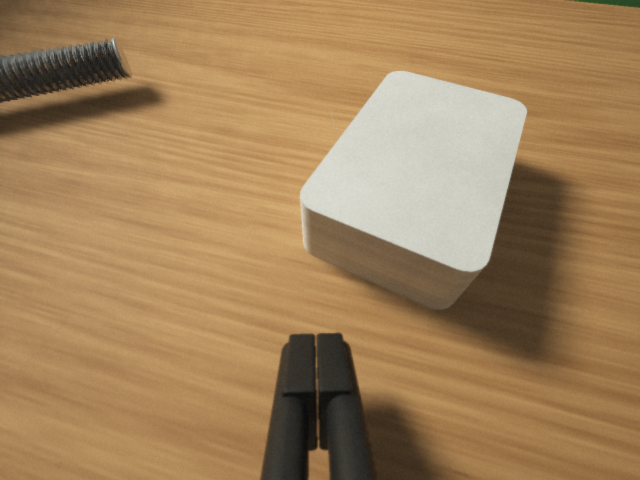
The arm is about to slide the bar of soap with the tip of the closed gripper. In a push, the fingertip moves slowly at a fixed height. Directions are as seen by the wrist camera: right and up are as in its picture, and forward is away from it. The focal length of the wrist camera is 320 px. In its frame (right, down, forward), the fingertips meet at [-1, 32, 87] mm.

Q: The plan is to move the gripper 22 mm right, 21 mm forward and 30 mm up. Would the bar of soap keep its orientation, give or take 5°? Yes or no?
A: Yes
